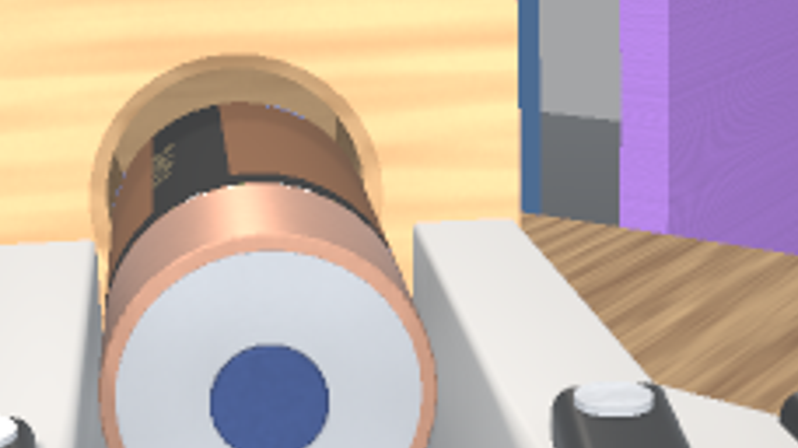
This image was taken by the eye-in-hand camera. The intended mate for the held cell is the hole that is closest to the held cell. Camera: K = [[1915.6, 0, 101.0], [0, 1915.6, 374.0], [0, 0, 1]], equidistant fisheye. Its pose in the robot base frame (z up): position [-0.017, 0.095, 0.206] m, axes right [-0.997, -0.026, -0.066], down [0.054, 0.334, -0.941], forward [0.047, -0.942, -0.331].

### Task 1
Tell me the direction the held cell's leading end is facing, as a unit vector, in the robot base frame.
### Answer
[0.00, -1.00, 0.00]

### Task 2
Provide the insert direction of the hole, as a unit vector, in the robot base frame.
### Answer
[0.00, -1.00, 0.00]

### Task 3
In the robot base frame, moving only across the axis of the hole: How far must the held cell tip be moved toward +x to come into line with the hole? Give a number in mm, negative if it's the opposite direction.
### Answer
0.0

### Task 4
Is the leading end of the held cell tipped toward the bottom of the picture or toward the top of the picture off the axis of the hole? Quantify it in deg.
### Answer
0 degrees

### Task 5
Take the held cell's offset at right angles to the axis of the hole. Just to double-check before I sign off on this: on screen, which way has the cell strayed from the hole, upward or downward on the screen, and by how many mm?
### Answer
Downward, 0.6 mm

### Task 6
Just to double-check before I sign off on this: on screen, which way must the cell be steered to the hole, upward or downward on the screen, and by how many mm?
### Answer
Upward, 0.6 mm
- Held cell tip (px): (240, 227)
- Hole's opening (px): (236, 198)
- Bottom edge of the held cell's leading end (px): (237, 349)
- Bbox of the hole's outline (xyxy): [106, 71, 365, 322]
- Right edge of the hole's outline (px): (365, 200)
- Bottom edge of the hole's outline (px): (233, 322)
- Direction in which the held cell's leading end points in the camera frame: [0.03, -0.33, 0.94]
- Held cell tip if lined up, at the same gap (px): (240, 221)
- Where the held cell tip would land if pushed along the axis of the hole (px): (236, 204)
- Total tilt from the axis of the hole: 0 degrees
